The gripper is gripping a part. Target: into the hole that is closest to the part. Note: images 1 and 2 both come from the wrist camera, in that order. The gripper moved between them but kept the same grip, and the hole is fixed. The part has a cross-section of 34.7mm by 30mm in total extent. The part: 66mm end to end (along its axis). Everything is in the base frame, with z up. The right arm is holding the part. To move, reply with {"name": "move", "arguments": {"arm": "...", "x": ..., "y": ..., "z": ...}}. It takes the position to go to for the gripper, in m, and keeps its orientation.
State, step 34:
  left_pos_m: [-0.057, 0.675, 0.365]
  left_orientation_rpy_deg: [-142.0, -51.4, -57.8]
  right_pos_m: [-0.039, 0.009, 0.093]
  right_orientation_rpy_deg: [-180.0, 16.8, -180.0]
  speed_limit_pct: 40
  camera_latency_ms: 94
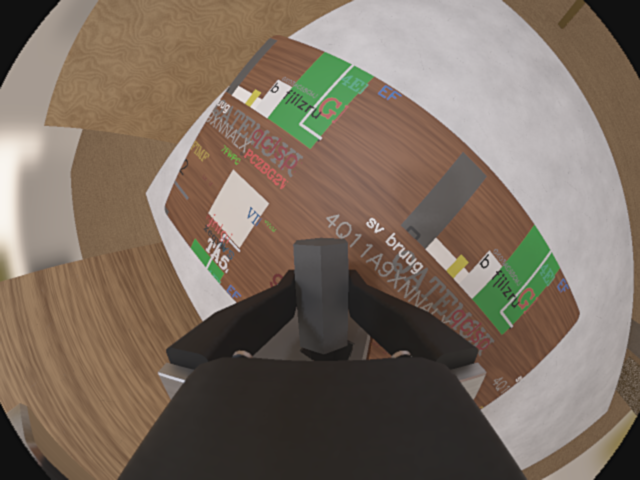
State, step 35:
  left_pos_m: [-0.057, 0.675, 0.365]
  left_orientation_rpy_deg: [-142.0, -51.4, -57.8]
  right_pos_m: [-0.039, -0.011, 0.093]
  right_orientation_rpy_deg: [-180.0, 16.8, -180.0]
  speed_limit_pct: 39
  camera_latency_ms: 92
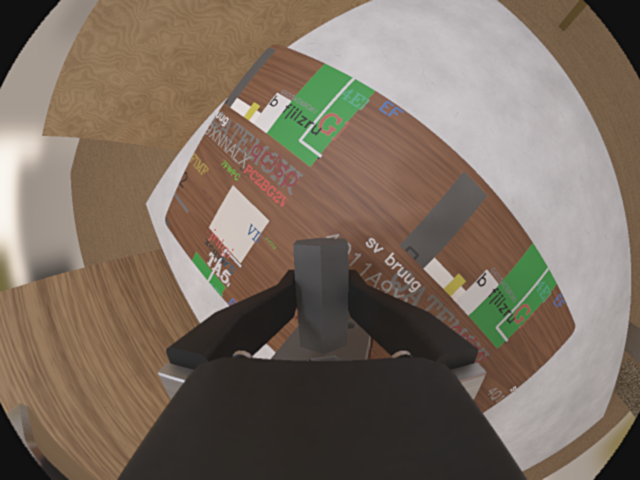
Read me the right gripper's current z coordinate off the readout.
0.093
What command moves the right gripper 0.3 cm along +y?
{"name": "move", "arguments": {"arm": "right", "x": -0.039, "y": -0.008, "z": 0.093}}
